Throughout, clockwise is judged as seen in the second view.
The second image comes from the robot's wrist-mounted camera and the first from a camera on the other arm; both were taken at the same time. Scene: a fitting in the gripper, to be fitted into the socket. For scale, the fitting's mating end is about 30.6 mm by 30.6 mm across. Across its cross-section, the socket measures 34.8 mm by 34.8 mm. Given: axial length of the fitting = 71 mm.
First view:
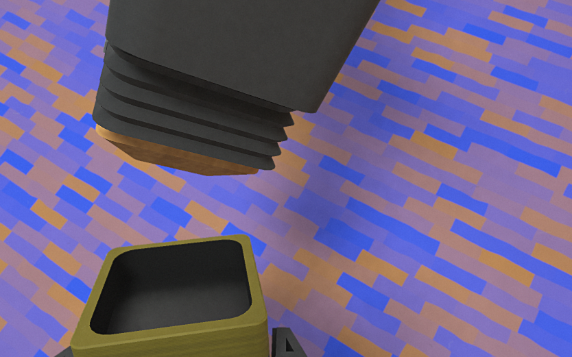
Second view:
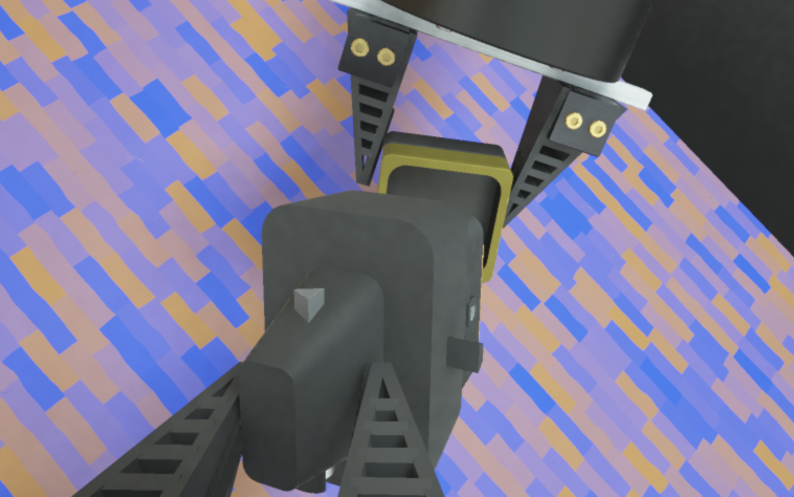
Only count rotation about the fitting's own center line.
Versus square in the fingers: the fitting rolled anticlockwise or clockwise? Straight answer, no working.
Clockwise
